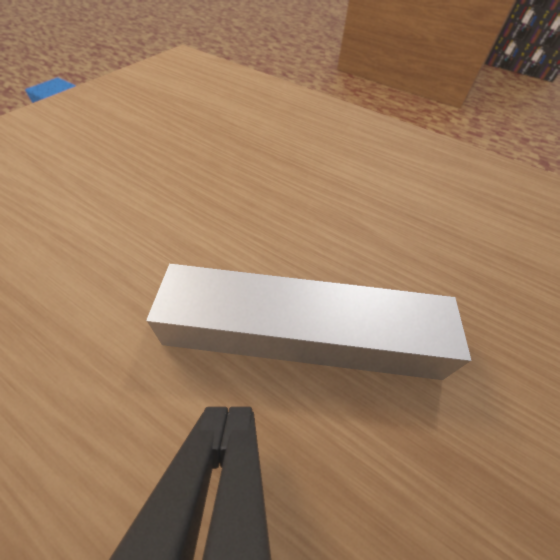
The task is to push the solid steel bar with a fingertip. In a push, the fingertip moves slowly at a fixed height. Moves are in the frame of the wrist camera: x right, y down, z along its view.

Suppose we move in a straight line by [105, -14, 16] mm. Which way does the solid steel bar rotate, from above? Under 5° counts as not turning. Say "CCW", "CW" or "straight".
straight

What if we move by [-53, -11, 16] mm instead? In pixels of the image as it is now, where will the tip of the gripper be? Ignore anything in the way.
[106, 372]
